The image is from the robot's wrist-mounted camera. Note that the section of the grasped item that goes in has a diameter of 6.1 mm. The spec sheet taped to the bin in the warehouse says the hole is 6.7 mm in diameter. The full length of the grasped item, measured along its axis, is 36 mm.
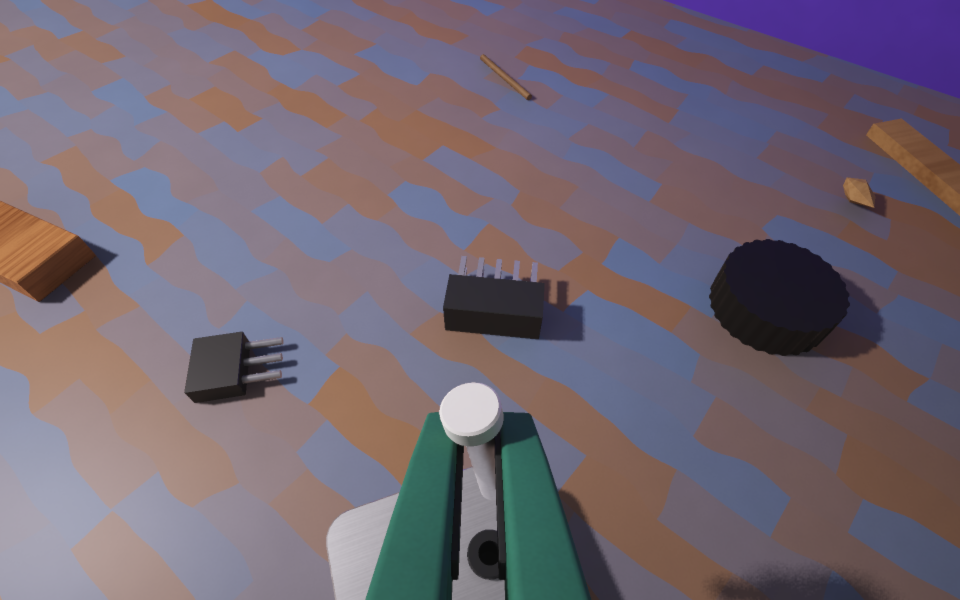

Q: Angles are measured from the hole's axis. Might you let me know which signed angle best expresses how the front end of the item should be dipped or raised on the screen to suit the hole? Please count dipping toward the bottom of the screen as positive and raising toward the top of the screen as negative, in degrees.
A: -8°
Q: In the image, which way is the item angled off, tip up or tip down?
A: Tip down
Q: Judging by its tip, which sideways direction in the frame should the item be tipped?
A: Left
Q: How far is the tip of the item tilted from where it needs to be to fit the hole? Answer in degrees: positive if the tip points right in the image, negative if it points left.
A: +9°
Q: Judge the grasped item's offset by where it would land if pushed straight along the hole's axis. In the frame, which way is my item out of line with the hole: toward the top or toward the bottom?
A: top
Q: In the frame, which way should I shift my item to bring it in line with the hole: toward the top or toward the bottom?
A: bottom
